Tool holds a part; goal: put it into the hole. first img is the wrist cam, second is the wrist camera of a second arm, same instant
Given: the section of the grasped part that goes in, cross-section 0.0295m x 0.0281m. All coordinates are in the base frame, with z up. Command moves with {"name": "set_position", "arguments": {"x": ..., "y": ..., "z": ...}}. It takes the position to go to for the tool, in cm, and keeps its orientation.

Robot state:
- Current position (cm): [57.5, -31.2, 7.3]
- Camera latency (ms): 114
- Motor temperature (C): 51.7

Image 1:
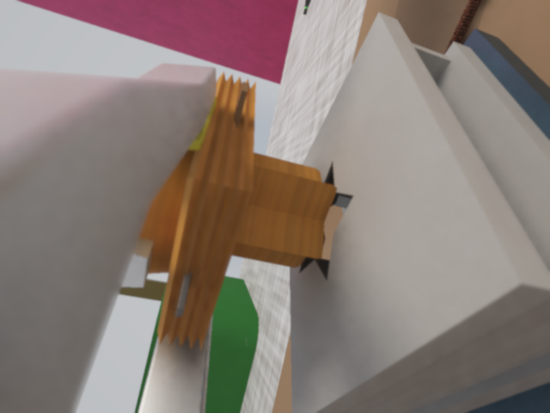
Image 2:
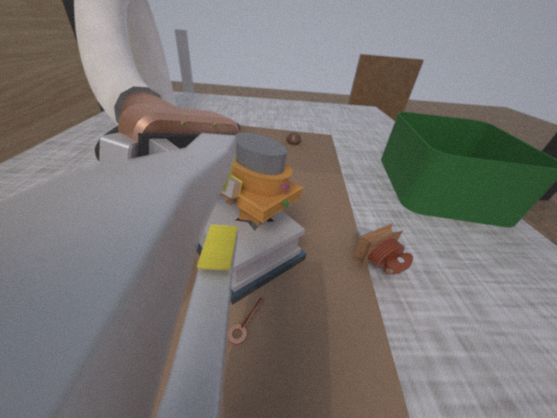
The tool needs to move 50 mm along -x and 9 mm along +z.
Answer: {"name": "set_position", "arguments": {"x": 52.5, "y": -31.2, "z": 8.2}}

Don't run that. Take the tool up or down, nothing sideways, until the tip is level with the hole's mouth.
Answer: {"name": "set_position", "arguments": {"x": 57.5, "y": -31.2, "z": 7.1}}
